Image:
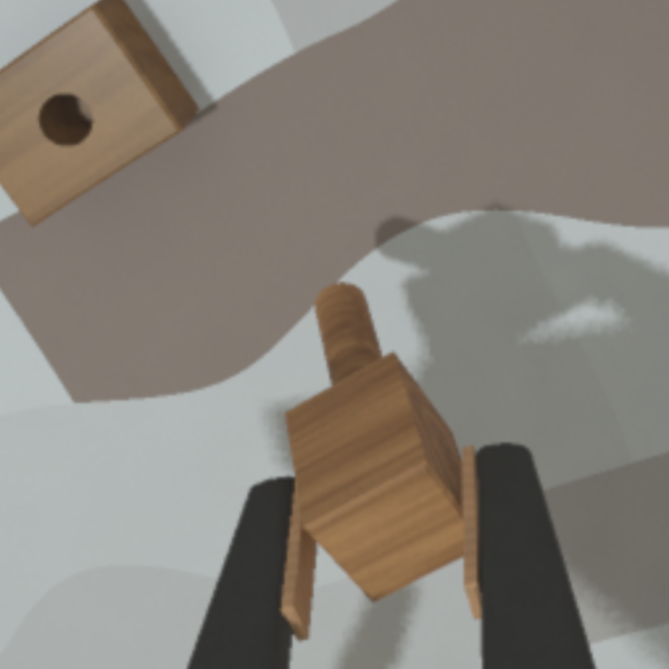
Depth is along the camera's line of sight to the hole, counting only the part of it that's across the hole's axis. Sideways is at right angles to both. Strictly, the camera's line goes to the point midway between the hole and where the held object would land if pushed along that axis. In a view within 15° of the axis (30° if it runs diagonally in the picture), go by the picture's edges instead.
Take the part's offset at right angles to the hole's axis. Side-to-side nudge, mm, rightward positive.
-44.7 mm
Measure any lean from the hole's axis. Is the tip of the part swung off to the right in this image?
No.
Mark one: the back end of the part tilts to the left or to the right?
right
